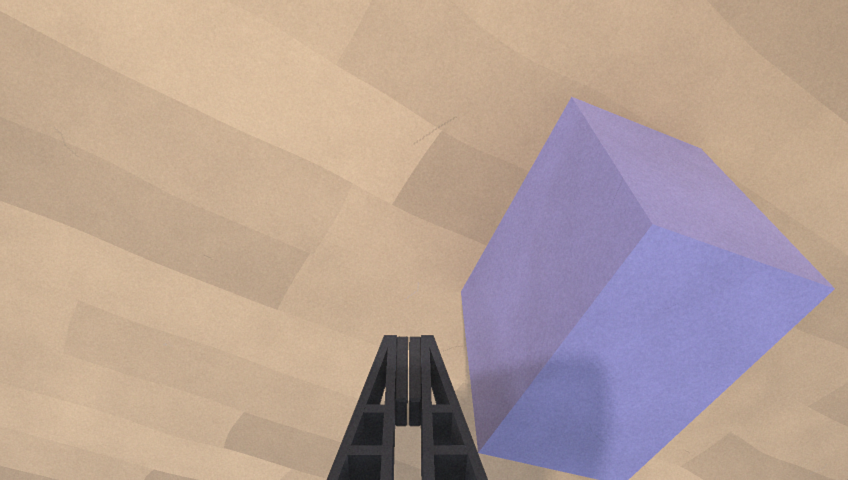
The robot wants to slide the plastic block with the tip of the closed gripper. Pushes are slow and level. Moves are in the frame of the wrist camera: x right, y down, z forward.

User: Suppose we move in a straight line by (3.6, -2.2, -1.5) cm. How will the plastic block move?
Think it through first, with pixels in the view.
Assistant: The push goes from (408, 348) to (597, 247).
In the view, it goes mostly right.
The center of mass is at (597, 290). Projected to the push's height, it's at (610, 322).
The push's line passes above the center of mass.
Pushing right, above the center of mass, turns it clockwise.
Answer: It slides, and turns clockwise by about 15° (seen from above).

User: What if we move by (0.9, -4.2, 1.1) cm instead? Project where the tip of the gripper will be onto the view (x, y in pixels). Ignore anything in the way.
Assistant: (449, 162)
